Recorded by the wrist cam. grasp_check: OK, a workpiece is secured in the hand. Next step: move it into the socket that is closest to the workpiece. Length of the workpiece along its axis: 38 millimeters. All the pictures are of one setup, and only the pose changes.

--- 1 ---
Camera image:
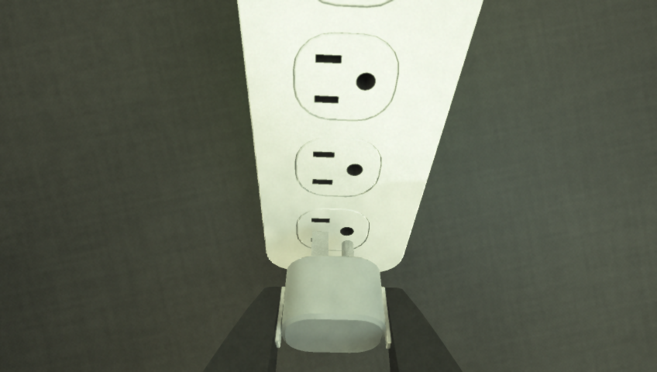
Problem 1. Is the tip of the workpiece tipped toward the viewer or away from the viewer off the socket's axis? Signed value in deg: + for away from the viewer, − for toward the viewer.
0

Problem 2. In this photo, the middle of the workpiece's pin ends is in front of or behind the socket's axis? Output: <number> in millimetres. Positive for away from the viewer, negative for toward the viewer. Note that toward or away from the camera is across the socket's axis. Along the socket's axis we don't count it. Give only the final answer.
-0.2
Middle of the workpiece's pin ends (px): (332, 242)
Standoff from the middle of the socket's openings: 6.0 mm

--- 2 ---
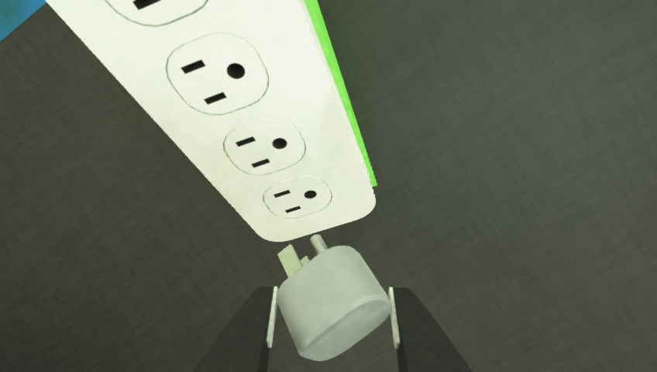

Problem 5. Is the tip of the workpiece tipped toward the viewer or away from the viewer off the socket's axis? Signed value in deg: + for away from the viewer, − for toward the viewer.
5

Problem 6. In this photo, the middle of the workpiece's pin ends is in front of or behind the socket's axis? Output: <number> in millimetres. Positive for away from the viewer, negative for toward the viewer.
-3.7
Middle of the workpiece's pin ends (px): (303, 246)
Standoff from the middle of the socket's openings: 27.8 mm

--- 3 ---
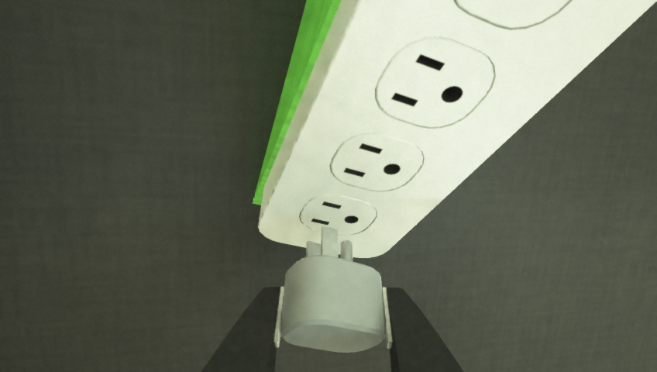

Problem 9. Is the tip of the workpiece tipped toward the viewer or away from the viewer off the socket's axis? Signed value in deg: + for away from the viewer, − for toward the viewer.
1

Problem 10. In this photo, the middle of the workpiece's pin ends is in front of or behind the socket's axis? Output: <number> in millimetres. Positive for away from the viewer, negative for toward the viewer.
3.1
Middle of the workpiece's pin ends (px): (333, 238)
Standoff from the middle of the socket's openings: 8.4 mm

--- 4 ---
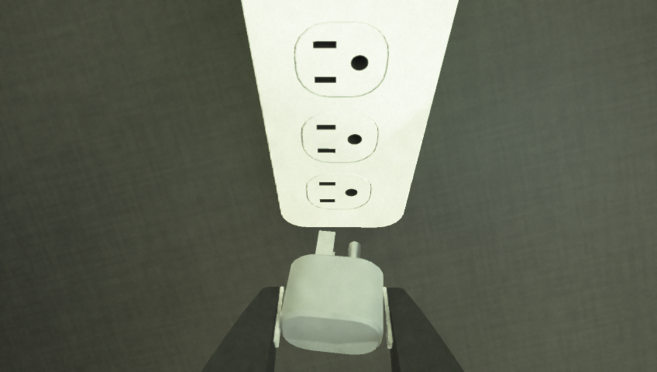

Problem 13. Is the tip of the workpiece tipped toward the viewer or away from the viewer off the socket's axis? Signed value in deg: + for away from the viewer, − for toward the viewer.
8

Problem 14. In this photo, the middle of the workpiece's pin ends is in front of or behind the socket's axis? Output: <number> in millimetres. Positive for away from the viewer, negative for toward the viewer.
-5.6
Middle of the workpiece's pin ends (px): (340, 243)
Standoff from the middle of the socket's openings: 29.7 mm

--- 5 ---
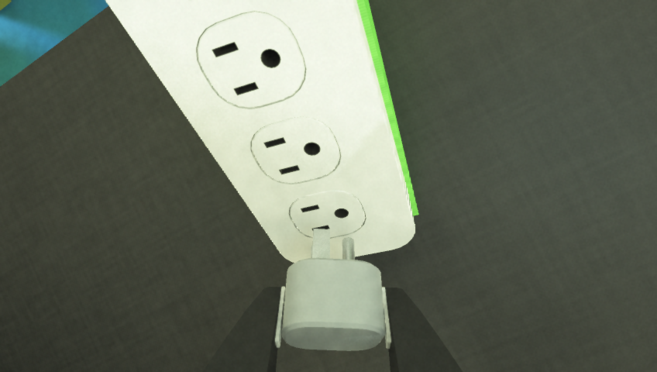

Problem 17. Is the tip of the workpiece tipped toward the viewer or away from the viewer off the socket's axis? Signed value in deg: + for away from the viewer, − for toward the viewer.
-8

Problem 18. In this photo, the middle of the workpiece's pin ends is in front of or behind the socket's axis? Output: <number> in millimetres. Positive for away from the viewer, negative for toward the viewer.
3.8
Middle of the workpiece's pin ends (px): (333, 238)
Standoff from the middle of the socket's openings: 8.4 mm

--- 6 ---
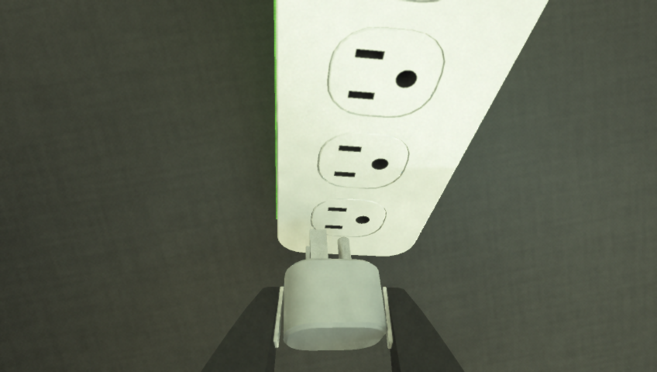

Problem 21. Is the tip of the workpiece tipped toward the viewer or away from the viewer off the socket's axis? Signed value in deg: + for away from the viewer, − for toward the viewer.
0

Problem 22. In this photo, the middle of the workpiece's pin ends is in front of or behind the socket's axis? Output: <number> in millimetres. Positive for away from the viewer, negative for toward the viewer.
1.5
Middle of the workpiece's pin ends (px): (328, 238)
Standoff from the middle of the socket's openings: 8.0 mm

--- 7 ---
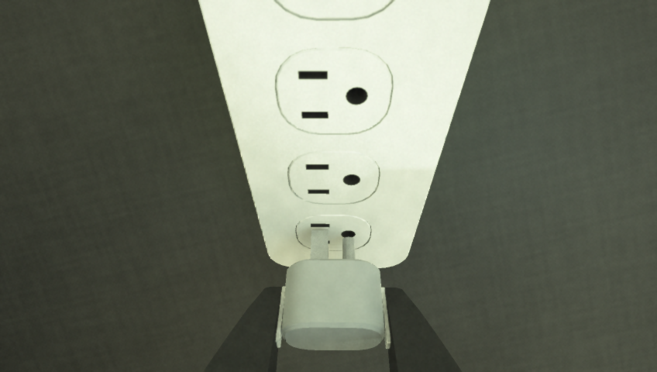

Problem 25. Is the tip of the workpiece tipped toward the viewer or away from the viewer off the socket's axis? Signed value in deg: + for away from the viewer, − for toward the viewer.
0

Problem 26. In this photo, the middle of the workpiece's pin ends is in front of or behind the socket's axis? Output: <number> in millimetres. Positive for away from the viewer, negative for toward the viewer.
0.0
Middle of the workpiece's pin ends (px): (333, 238)
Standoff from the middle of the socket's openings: 2.1 mm

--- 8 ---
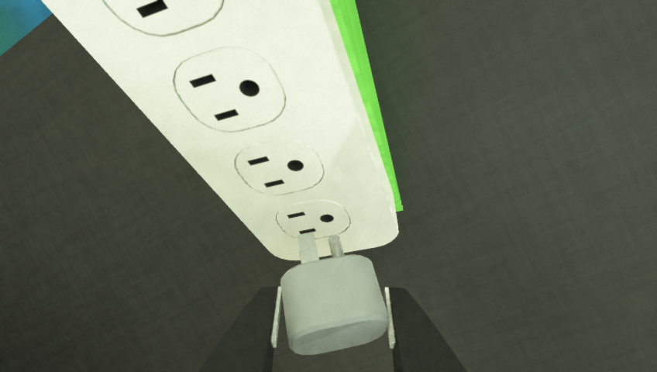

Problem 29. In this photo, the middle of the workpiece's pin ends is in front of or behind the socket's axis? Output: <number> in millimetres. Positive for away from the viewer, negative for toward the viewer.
-2.3
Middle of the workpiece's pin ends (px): (319, 240)
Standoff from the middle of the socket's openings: 10.5 mm
